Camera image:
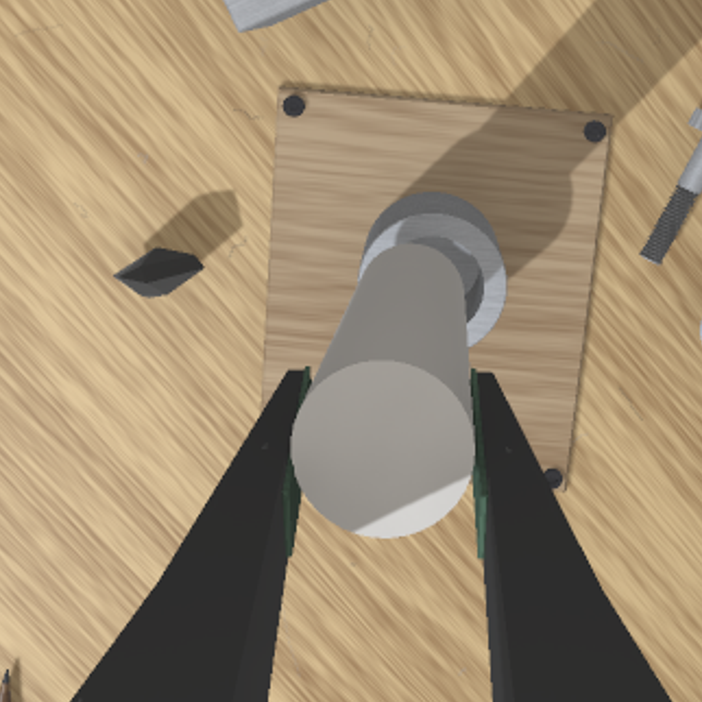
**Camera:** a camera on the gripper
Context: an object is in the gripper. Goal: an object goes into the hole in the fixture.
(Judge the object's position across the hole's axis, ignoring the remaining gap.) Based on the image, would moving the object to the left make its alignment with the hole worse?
Yes
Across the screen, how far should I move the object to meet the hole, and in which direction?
5.9 mm to the right
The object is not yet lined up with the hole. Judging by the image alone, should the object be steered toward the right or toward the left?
Toward the right
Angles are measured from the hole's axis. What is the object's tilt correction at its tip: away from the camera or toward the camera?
The tip needs 5.2° toward the camera.
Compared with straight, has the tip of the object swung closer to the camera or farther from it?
farther
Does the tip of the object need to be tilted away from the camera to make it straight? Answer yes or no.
no
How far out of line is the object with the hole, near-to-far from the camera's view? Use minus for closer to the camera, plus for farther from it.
-1.6 mm
